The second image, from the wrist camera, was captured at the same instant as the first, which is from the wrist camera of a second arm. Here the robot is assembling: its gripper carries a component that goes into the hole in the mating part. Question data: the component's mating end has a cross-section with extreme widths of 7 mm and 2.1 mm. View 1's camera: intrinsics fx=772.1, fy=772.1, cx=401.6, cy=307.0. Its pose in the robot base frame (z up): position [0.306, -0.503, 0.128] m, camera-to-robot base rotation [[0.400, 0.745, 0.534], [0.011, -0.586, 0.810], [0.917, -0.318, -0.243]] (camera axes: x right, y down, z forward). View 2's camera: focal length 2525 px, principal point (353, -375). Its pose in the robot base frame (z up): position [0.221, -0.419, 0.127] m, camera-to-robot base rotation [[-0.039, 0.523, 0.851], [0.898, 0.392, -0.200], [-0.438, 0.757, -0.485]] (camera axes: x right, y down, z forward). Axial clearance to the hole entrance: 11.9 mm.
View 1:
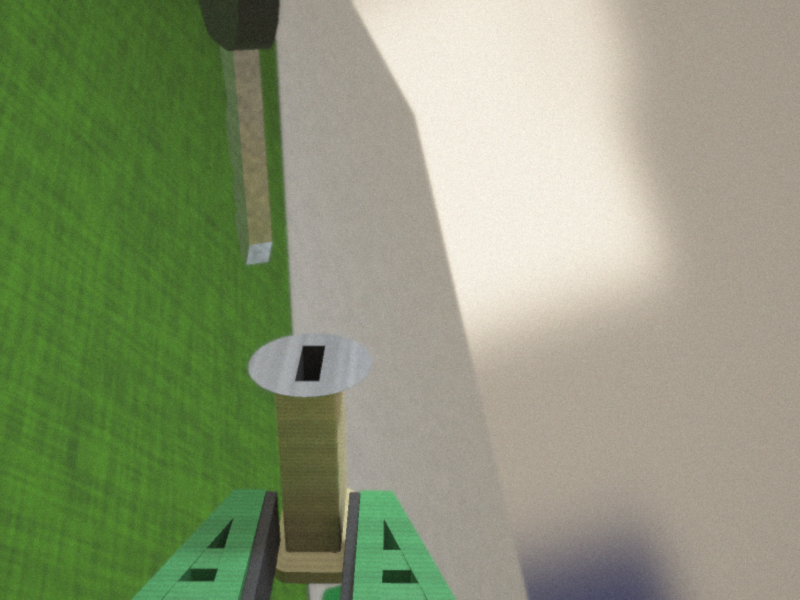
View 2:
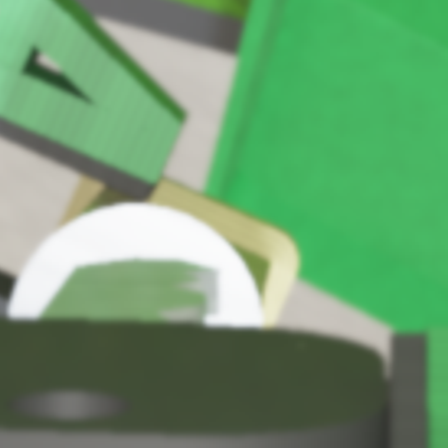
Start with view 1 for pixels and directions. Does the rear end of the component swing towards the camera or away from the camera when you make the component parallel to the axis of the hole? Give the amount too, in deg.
0 deg

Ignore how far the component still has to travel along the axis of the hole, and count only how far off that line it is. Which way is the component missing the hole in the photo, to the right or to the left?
It's missing it to the left.

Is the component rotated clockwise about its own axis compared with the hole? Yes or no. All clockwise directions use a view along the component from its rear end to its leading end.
No

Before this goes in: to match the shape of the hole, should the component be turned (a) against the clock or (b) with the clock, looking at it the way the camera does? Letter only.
b
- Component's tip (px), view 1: (254, 259)
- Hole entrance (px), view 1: (310, 363)
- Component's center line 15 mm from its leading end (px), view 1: (242, 105)
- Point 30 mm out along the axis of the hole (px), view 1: (297, 70)
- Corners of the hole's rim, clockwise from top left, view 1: (302, 345), (325, 345), (319, 382), (294, 381)
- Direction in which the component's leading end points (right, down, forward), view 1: [-0.01, 0.89, 0.45]
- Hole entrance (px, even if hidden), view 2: (134, 336)
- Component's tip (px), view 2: (156, 279)
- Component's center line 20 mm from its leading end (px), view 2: (116, 359)
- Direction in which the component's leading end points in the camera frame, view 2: [0.00, 0.11, 0.99]
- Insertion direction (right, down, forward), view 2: [0.00, 0.10, 0.99]
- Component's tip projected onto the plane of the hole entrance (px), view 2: (175, 243)
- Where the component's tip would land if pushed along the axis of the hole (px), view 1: (262, 362)

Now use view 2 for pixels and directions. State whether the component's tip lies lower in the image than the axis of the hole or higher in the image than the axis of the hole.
Higher

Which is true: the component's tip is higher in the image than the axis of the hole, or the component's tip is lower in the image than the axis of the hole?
Higher
